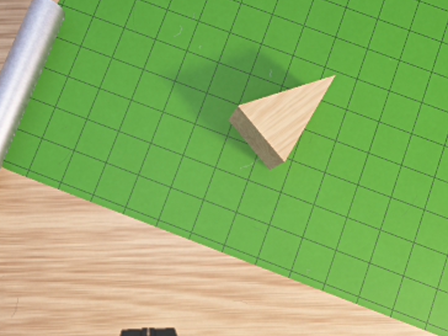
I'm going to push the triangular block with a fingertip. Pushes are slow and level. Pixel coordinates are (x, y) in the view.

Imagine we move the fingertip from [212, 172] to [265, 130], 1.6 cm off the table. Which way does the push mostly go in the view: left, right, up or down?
right

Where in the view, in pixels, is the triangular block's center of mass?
[278, 120]

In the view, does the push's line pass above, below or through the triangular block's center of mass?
Through it

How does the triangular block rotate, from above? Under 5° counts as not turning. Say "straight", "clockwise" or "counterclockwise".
straight
